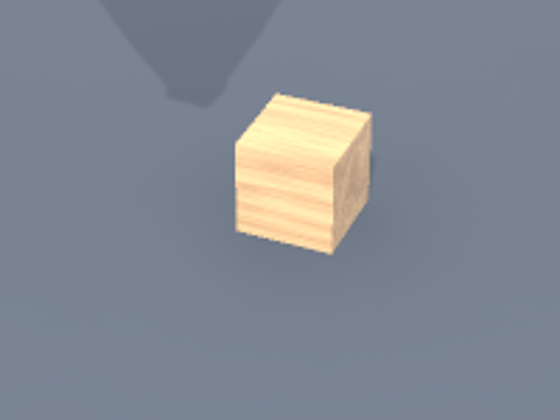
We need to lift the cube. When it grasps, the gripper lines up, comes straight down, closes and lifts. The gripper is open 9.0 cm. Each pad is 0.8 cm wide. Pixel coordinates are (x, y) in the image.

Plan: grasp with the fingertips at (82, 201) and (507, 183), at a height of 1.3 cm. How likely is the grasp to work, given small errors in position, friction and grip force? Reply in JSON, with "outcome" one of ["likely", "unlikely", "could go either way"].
{"outcome": "could go either way"}
